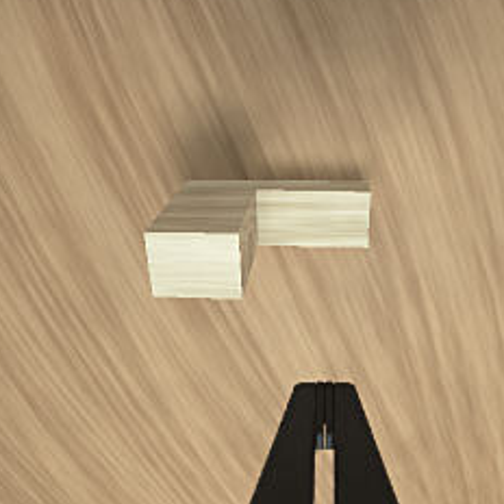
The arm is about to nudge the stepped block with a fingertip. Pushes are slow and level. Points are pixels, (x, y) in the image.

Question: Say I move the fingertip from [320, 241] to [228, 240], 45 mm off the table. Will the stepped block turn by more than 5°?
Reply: No.
